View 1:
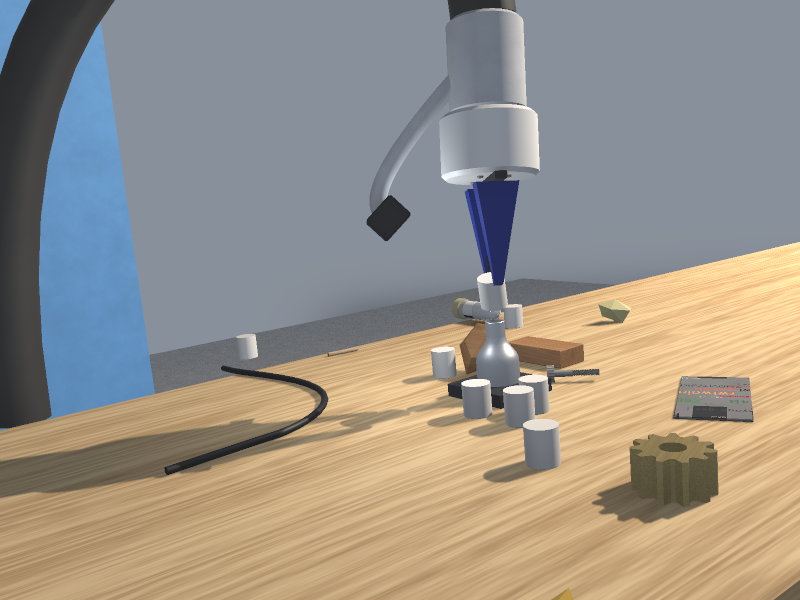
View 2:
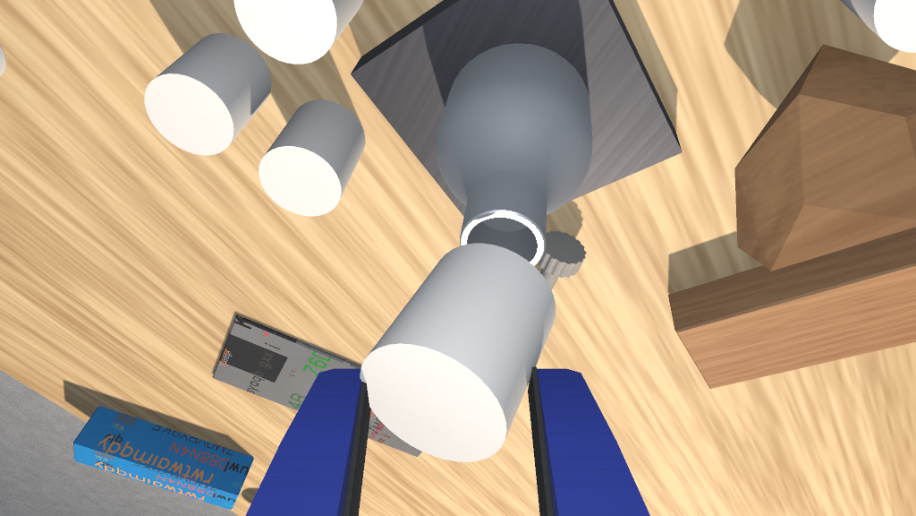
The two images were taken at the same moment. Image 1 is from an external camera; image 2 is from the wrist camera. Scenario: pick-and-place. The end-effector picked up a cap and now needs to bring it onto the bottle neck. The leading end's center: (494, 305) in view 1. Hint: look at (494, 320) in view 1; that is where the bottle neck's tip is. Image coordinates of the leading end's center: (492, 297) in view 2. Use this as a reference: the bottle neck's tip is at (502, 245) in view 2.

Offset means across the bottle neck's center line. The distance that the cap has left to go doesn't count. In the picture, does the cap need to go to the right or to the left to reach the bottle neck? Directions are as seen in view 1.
It needs to go to the left.
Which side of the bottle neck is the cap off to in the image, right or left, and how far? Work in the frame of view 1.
Right, 1 mm
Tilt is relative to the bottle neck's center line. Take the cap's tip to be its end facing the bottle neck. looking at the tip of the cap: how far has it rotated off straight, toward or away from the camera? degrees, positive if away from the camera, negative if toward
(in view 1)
+16°
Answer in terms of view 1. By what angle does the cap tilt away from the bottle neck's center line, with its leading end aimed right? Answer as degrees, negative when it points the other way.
3
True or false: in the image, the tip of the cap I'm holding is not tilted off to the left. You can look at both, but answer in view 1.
True
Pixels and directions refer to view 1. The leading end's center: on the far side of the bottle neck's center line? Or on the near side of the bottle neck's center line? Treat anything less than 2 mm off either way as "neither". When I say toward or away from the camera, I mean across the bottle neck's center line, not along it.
neither
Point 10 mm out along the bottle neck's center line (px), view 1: (493, 308)
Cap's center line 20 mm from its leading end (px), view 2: (444, 381)
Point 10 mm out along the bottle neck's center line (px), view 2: (497, 283)
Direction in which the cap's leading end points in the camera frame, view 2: [0.39, -0.53, 0.75]
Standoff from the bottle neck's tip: 13 mm
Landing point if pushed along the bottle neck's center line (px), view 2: (499, 247)
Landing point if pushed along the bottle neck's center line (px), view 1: (495, 321)
